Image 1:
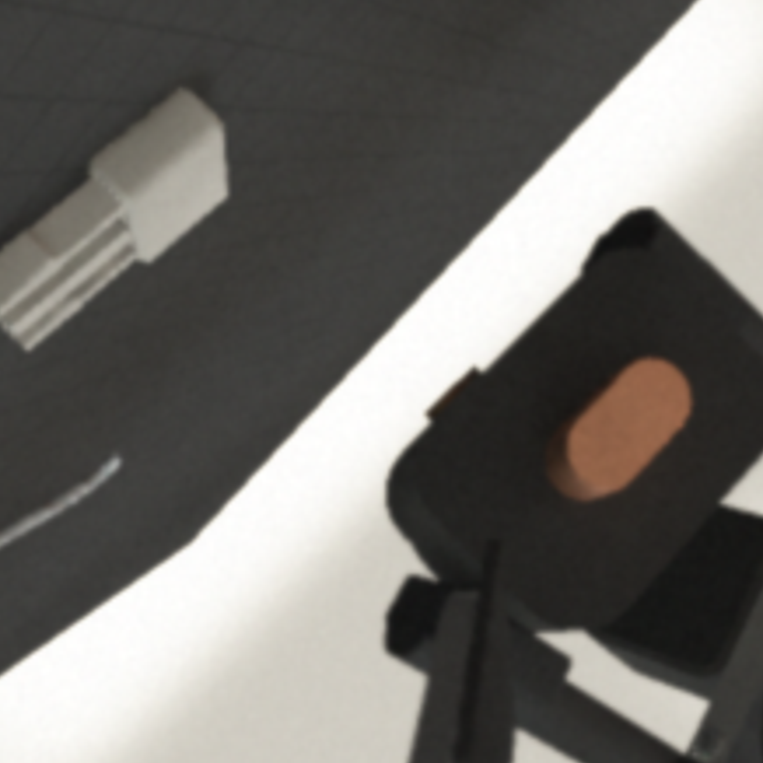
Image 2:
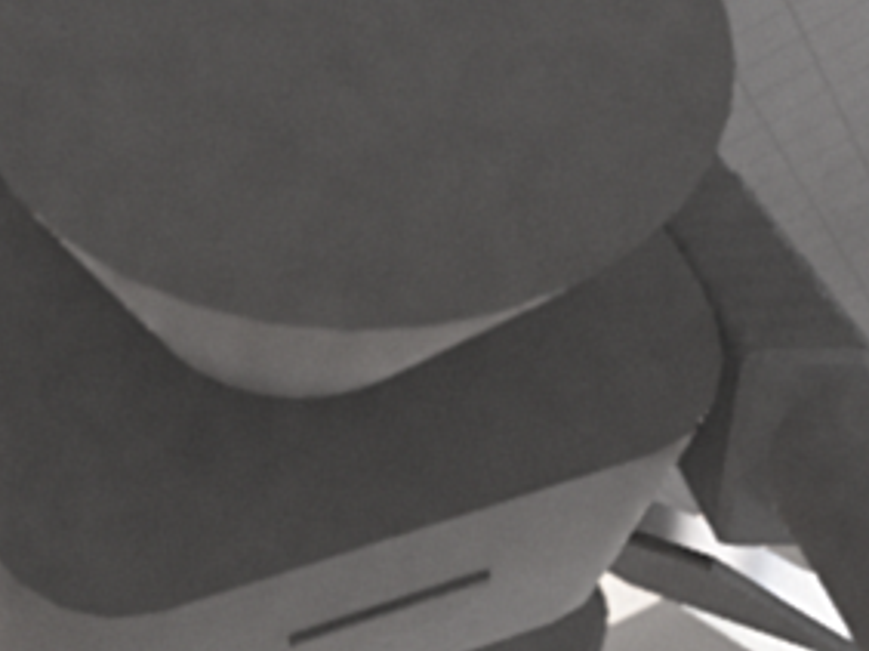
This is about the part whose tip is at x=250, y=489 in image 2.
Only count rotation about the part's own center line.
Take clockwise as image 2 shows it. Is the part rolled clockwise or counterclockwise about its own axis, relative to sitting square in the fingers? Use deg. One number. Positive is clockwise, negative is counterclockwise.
-15

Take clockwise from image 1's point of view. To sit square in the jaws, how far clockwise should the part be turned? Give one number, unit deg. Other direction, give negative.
-15

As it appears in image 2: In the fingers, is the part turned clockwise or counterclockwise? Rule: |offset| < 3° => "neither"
counterclockwise

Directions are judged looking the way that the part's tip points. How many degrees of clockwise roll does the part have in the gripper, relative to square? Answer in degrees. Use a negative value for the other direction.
-15
